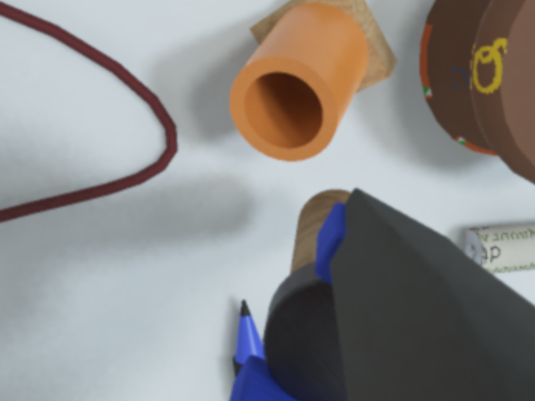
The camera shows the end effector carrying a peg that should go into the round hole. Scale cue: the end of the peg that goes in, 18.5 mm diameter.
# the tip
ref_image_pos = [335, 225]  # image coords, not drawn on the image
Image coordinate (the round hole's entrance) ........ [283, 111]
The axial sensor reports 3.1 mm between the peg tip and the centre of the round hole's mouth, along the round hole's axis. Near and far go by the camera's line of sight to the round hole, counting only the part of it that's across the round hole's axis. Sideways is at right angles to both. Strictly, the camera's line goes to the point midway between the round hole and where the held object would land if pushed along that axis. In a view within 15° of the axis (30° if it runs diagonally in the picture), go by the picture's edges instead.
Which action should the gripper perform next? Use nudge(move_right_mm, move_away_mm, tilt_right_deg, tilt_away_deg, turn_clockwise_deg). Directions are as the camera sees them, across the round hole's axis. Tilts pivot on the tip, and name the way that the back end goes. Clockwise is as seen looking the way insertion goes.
nudge(-22.9, -19.2, -4, 21, 0)
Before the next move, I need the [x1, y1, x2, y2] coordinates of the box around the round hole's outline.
[244, 71, 323, 148]
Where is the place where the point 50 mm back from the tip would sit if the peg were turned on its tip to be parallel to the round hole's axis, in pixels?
[278, 360]
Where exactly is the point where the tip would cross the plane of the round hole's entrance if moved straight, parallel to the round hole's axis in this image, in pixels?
[338, 218]
